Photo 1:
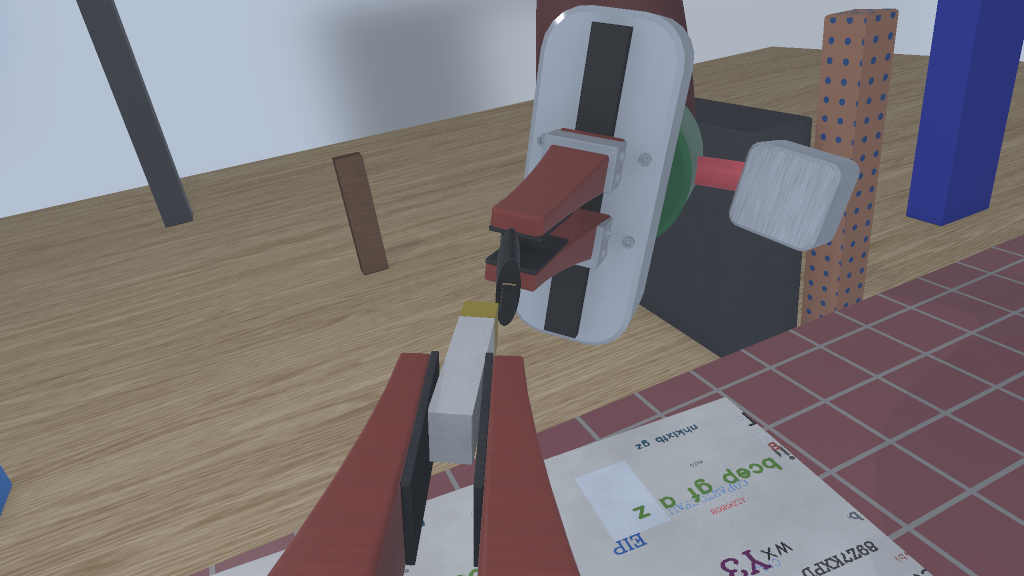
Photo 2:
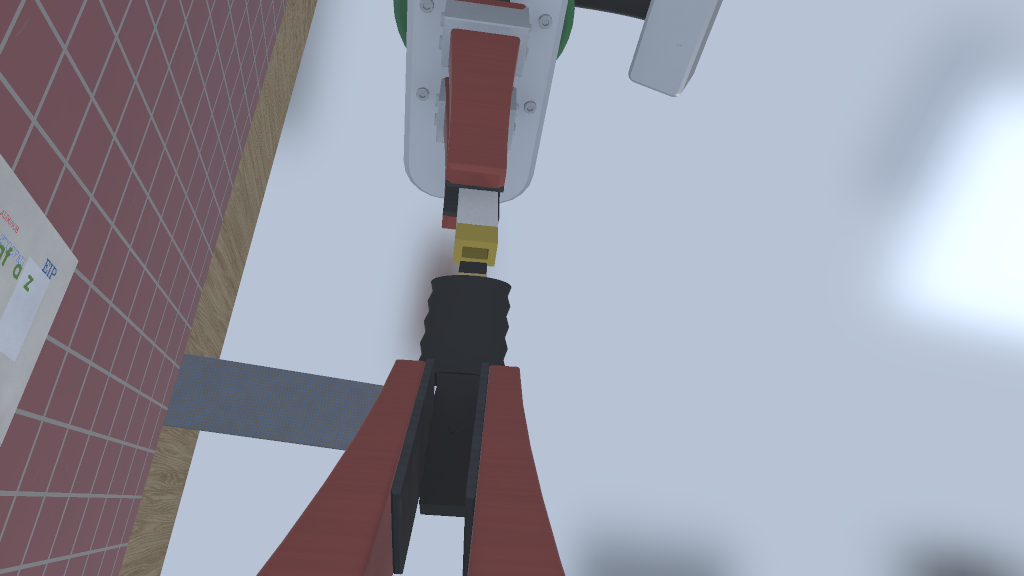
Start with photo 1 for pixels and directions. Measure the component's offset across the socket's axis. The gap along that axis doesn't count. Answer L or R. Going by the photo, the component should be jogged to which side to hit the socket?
L

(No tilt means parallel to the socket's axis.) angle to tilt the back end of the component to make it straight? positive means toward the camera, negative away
+4°

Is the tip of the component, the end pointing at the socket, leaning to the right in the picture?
Yes
